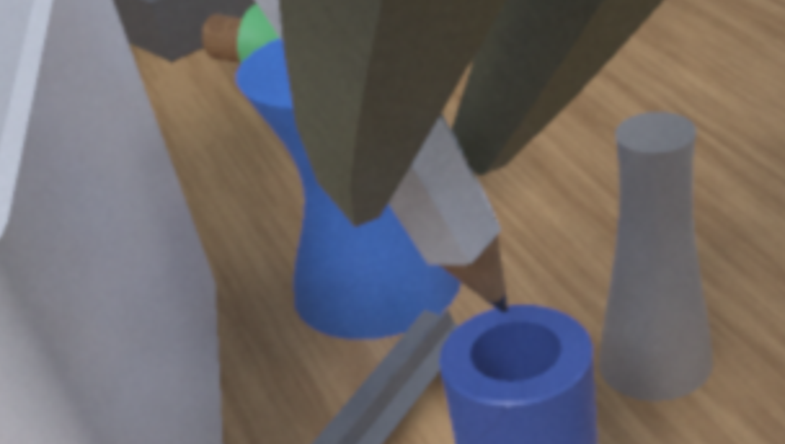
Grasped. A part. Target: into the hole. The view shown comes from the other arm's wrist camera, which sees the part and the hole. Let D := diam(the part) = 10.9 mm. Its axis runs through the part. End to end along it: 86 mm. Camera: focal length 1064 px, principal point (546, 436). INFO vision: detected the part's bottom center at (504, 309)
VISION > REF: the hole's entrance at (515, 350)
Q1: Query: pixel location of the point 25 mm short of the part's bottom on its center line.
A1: (430, 184)
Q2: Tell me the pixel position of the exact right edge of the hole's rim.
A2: (561, 344)
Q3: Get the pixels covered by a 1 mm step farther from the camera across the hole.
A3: 5.0
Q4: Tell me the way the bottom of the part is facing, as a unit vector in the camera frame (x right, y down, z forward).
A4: [0.30, 0.46, 0.84]
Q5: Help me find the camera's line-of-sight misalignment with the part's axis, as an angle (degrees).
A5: 40 degrees
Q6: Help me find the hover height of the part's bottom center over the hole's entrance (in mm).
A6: 2.0 mm
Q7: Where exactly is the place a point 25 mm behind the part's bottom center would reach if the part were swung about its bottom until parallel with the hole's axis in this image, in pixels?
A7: (482, 138)
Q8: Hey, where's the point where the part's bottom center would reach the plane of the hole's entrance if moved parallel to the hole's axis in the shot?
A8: (506, 321)
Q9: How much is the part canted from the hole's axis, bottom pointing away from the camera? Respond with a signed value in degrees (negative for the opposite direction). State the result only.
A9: 14
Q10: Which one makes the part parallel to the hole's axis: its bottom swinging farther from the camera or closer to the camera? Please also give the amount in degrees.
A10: closer, 14 degrees
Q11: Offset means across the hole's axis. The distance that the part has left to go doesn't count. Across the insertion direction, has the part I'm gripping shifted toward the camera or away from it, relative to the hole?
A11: It has shifted away from the camera.
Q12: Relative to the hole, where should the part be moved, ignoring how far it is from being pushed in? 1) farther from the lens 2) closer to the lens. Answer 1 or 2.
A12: 2
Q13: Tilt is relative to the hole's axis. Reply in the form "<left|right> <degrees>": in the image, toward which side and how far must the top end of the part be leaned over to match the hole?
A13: right 15
